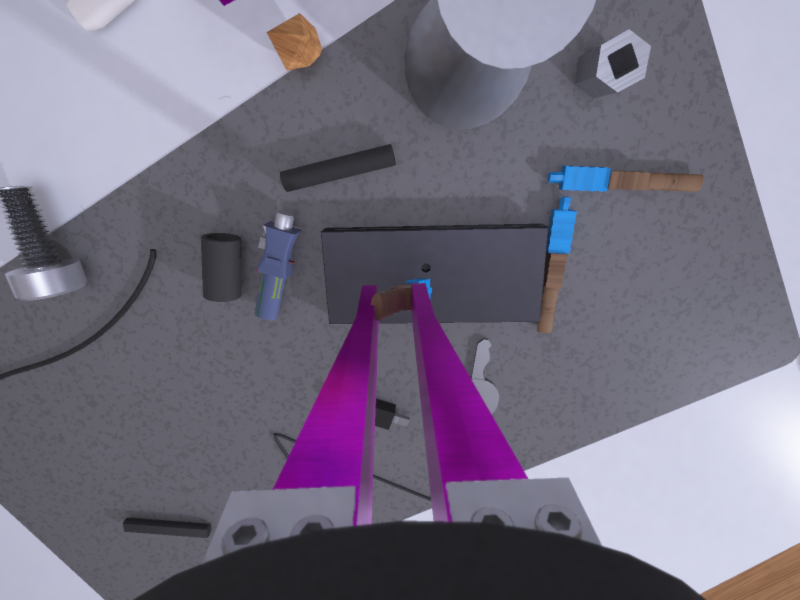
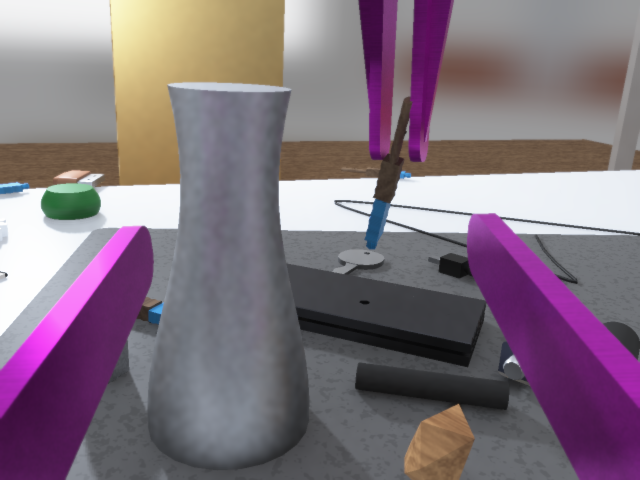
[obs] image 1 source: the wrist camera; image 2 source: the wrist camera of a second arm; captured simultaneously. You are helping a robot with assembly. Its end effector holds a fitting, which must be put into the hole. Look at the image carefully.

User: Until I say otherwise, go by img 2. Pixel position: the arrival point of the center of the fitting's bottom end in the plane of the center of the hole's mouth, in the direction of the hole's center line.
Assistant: (367, 300)
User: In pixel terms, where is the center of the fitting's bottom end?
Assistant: (371, 246)
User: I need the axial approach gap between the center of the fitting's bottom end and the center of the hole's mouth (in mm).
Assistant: 26 mm
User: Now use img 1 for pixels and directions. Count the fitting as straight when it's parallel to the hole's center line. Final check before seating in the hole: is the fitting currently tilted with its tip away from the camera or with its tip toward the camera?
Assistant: It is tilted with its tip 16° away from the camera.
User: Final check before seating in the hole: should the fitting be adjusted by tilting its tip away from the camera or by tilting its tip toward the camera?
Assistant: It should be adjusted by tilting its tip 16° toward the camera.
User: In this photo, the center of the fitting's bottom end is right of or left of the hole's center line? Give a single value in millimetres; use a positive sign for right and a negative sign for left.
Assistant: 0
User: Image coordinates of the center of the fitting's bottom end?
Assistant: (426, 290)
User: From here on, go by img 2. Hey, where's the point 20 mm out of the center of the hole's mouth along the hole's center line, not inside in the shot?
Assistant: (367, 261)
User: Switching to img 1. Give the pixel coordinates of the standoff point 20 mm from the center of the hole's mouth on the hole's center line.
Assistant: (426, 279)
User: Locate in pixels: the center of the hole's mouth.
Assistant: (426, 268)
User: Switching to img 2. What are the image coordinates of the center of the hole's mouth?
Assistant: (364, 302)
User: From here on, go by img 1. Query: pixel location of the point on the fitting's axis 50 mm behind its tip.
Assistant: (396, 300)
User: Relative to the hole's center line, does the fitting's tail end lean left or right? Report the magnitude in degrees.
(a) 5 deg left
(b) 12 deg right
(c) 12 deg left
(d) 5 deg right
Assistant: c
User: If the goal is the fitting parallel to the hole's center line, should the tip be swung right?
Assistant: no
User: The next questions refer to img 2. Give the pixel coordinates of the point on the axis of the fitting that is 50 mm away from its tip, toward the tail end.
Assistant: (396, 149)
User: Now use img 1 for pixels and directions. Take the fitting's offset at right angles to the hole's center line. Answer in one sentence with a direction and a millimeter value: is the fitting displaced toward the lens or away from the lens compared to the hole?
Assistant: It is displaced 3 mm away from the lens.
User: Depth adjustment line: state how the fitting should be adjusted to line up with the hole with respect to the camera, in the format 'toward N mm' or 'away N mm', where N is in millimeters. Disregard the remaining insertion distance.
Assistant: toward 3 mm
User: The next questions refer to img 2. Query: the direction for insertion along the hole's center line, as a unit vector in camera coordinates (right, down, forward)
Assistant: [-0.05, 0.95, 0.30]
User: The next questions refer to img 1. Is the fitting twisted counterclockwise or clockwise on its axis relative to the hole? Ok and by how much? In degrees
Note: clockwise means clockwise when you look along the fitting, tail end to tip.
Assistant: counterclockwise, 2 deg
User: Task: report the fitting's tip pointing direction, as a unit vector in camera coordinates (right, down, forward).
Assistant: [0.26, -0.09, 0.96]
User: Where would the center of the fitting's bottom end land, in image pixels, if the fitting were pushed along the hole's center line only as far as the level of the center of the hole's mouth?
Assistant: (425, 273)
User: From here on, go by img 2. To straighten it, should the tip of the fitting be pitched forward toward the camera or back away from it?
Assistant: The tip should be pitched forward toward the camera.
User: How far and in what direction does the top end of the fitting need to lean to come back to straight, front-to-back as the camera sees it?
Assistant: 18° away from the camera
